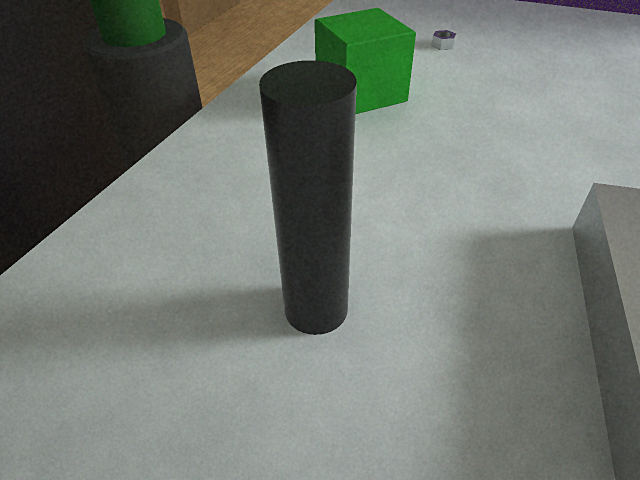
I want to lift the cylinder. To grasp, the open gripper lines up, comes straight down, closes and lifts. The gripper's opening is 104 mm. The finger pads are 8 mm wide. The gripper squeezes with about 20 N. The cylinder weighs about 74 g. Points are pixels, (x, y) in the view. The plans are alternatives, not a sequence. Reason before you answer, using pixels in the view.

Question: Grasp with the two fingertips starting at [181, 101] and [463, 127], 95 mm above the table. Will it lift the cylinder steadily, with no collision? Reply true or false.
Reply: Way in: clear.
The fingers overlap it by 19 mm from their tips.
They meet a corner or a slope.
That's too steep for friction to hold.
Answer: false

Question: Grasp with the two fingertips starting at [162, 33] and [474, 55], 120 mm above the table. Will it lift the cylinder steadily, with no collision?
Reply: Way in: clear.
Between the pads: nothing. They close 5 mm short of it.
Answer: No.

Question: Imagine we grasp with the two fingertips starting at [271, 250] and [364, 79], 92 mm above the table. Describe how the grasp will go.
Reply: Way in: clear.
The fingers overlap it by 23 mm from their tips.
Width at the pads: 29 mm
Once gripped, the pads press on it about 10° from head-on.
Weight: about 74 g
Center of mass: [312, 218], 6 mm horizontally from the middle of where it's gripped
The pads can hold that.
Answer: It's held firmly, and lifts cleanly.

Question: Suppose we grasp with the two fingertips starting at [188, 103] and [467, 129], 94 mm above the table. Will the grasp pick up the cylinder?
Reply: Way in: clear.
The fingers overlap it by 21 mm from their tips.
They meet a corner or a slope.
That's too steep for friction to hold.
Answer: No.

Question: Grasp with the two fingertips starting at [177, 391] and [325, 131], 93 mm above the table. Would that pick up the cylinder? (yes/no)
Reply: Way in: a finger hits the cylinder at [318, 66].
Answer: no

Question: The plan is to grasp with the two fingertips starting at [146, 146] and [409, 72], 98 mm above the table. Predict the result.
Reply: Way in: clear.
The fingers overlap it by 16 mm from their tips.
They meet a corner or a slope.
That's too steep for friction to hold.
Answer: It slips out as the fingers close.

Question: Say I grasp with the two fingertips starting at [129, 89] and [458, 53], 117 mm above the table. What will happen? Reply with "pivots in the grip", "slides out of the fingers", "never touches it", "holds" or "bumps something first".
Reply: Way in: clear.
Between the pads: nothing. They close 2 mm short of it.
Answer: never touches it

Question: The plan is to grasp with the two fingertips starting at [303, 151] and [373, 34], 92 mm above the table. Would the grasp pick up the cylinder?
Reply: Way in: a finger hits the cylinder at [307, 96].
Answer: No.
